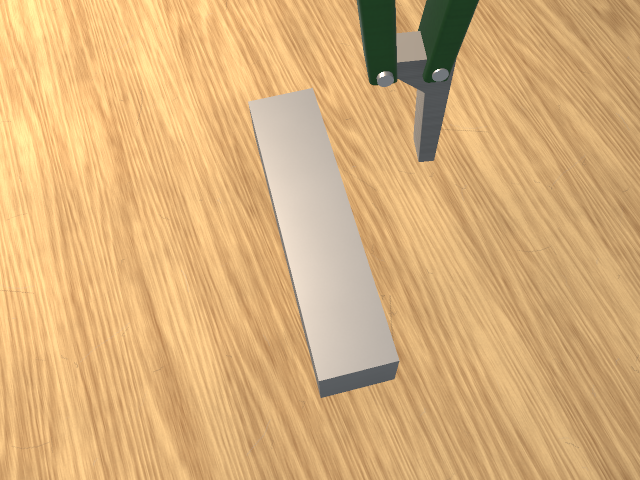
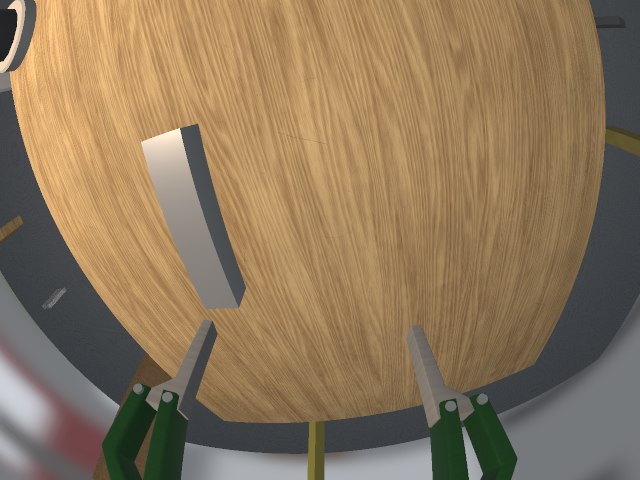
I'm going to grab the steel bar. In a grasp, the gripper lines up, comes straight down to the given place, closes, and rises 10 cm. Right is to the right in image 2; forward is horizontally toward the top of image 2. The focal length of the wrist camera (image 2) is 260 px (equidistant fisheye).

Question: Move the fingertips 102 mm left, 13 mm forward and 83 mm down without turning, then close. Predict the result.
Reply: It's held firmly, and lifts cleanly.

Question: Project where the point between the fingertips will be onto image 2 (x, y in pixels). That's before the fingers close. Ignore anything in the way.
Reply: (185, 229)

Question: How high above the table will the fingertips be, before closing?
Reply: 10 mm

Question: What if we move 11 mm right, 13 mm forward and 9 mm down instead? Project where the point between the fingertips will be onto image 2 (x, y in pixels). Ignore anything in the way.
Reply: (334, 301)

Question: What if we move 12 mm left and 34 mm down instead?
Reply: (292, 288)

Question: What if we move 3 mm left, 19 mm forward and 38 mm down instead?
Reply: (306, 257)

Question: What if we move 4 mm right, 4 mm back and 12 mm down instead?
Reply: (320, 321)
